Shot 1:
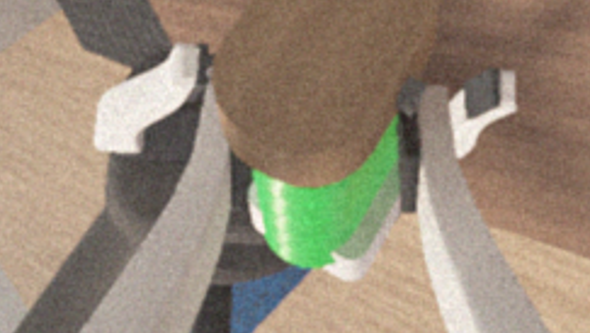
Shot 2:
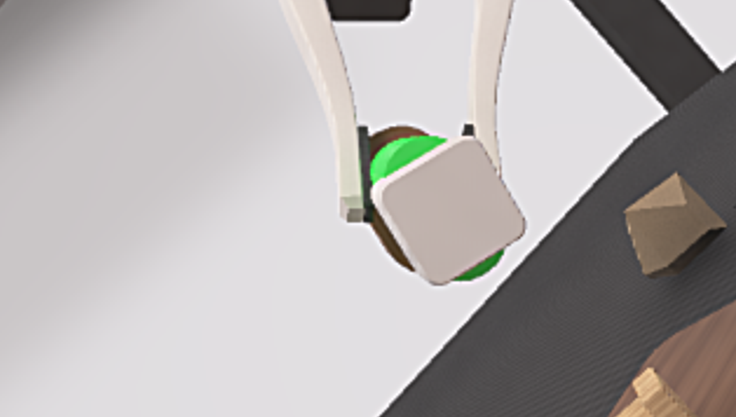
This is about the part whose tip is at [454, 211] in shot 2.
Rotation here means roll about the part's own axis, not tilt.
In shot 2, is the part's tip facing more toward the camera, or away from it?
toward

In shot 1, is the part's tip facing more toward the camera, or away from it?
away

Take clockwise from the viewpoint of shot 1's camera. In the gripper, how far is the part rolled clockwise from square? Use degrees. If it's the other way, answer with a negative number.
+29
